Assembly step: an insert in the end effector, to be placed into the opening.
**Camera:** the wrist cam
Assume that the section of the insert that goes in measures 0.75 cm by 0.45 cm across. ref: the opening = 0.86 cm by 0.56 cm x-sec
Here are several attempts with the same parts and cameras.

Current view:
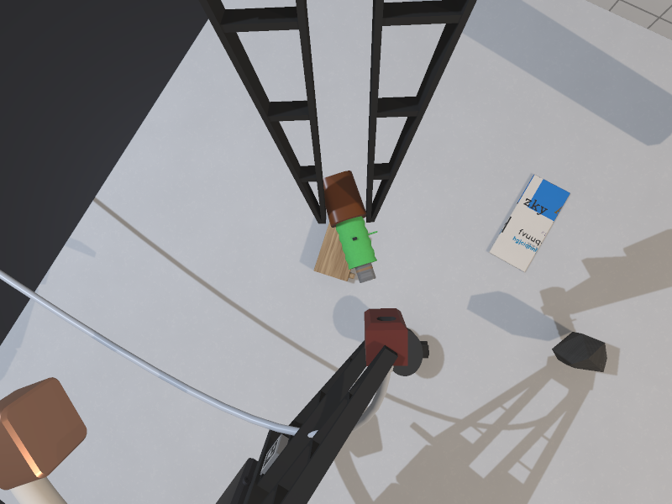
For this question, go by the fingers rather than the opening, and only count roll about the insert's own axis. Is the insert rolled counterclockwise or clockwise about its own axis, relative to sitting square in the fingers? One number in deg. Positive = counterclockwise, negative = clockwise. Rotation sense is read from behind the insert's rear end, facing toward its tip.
-2
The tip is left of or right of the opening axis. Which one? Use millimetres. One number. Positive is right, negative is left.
-7.8
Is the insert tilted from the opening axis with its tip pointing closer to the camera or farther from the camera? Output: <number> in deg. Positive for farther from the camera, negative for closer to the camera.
-14
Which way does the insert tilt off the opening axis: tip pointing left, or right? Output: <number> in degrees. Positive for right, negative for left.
+17
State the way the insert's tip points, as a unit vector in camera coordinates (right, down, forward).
[0.30, 0.95, -0.10]

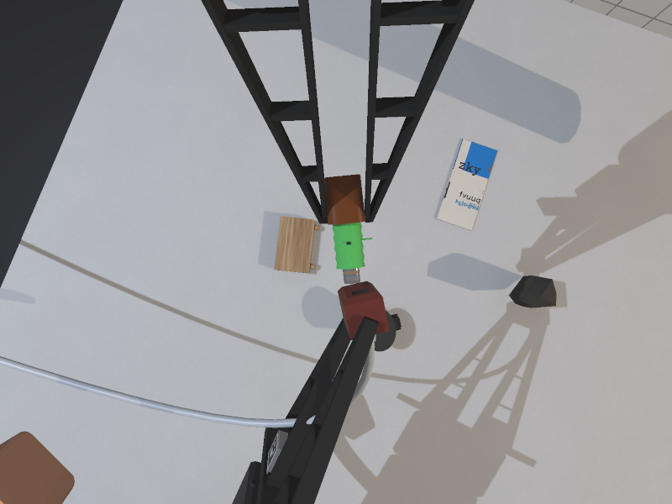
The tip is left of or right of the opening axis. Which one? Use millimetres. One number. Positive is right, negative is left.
-3.0
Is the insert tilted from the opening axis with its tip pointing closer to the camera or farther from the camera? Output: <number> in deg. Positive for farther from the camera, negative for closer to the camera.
-1
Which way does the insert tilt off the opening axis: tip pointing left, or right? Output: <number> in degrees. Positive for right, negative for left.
-6
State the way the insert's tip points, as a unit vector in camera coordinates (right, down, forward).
[0.09, 0.98, 0.18]

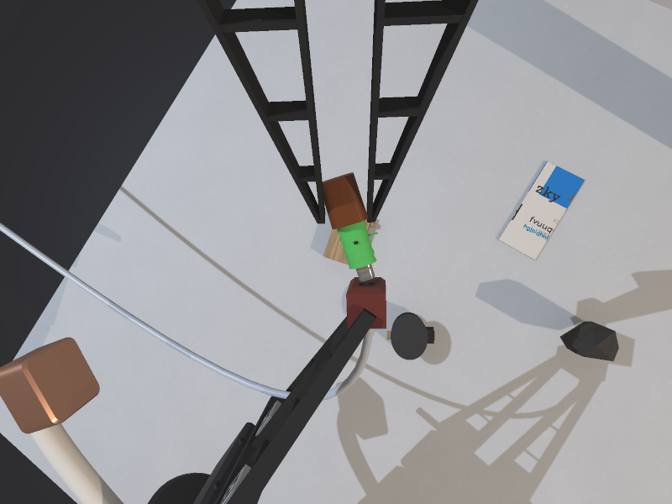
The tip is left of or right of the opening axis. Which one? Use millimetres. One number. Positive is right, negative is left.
-0.2
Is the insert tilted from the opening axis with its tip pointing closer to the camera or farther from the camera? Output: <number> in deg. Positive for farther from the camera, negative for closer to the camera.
+7
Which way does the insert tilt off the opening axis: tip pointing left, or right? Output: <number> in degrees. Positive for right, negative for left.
+15
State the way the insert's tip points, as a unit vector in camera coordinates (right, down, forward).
[0.30, 0.92, 0.26]

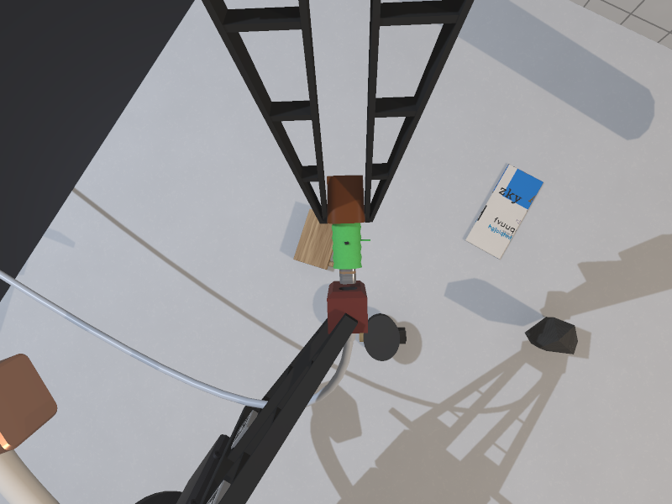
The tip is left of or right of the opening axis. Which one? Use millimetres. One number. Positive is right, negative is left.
0.0
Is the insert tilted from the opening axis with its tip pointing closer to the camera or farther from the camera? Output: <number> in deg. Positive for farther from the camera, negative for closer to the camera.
0
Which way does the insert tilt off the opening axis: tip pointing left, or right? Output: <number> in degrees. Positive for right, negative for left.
0
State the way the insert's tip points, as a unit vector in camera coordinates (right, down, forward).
[0.03, 0.99, 0.17]

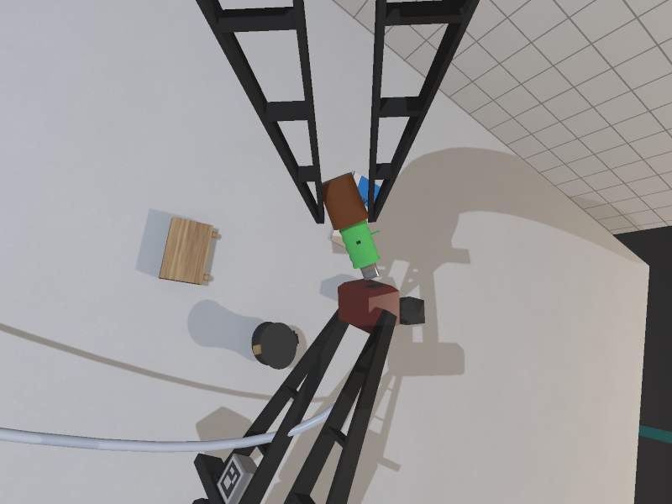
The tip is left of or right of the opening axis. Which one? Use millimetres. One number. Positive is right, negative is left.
-1.1
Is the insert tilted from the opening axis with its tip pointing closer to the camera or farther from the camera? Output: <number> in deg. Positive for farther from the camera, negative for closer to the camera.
+8
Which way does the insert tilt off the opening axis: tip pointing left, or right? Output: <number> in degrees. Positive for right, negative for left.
+18
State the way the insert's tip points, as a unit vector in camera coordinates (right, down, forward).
[0.36, 0.90, 0.27]

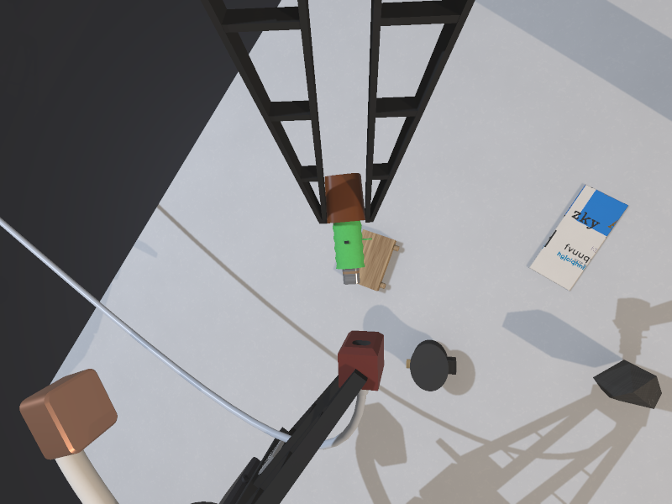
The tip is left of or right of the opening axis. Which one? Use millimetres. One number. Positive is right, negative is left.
-3.7
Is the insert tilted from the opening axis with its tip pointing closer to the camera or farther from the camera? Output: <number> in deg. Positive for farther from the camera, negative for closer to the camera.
-5
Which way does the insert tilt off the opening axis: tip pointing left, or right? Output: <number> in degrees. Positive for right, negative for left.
+3
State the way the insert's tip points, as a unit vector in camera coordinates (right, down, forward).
[0.09, 0.99, 0.08]

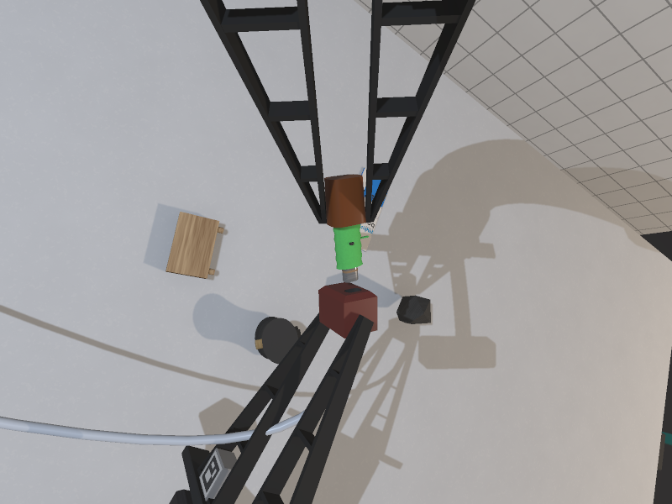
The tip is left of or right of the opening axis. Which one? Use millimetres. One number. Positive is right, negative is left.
-1.0
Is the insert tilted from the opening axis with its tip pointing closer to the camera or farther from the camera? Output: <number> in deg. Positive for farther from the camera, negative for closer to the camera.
+8
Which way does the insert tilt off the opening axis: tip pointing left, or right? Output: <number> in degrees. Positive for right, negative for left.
+3
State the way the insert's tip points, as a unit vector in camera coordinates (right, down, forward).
[0.07, 0.94, 0.32]

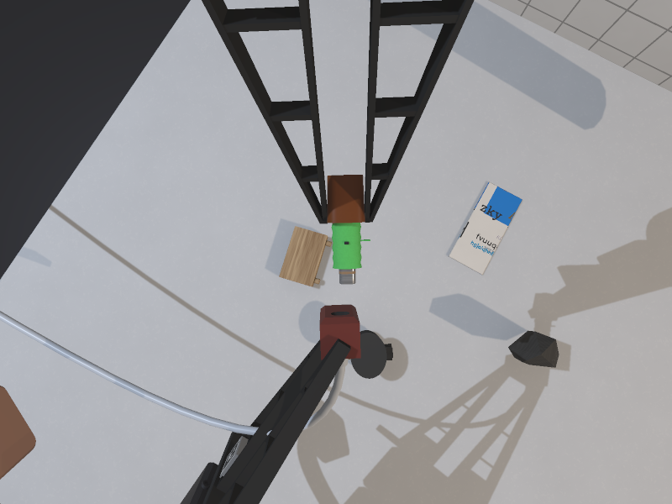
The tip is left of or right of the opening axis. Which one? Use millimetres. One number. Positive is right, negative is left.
+3.8
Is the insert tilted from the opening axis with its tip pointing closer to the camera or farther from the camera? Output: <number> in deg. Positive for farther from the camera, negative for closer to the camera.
0
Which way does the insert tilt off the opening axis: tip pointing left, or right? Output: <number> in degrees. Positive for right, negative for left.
0
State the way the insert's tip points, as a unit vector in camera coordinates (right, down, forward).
[0.03, 0.99, 0.14]
